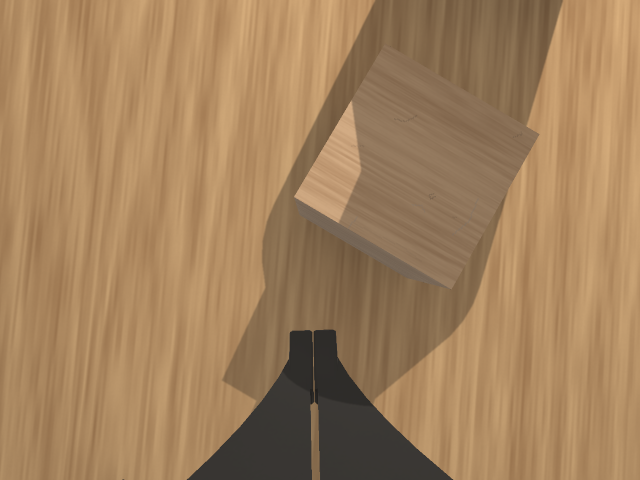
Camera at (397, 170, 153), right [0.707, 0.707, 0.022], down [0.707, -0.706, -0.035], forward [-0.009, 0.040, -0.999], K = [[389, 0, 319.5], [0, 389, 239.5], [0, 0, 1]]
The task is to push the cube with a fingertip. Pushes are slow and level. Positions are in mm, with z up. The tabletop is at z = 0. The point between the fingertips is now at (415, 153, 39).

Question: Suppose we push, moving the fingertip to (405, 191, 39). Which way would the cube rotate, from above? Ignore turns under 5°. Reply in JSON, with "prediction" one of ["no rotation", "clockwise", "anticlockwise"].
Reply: {"prediction": "no rotation"}

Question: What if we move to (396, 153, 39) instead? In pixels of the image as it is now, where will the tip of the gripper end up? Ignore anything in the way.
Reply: (266, 290)

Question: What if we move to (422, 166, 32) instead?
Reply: (358, 320)
